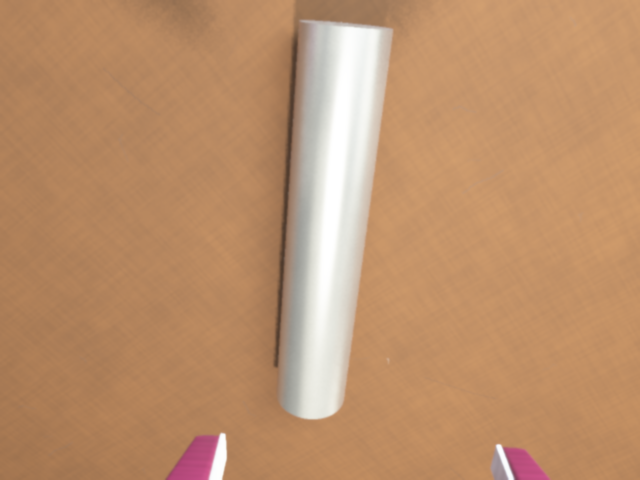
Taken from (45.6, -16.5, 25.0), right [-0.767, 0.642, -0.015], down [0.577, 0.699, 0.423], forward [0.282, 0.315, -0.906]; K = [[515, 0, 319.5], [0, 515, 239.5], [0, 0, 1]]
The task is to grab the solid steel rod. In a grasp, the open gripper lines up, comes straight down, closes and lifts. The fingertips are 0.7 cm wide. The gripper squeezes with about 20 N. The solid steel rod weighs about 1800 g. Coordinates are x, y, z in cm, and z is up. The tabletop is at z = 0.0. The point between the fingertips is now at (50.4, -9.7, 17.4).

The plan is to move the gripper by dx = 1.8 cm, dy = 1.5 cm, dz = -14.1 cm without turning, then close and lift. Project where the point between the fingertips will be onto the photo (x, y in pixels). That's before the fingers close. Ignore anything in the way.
(331, 248)

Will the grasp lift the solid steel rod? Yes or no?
No

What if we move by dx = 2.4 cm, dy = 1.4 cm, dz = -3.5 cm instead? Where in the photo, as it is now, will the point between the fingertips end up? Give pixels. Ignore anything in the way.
(316, 420)
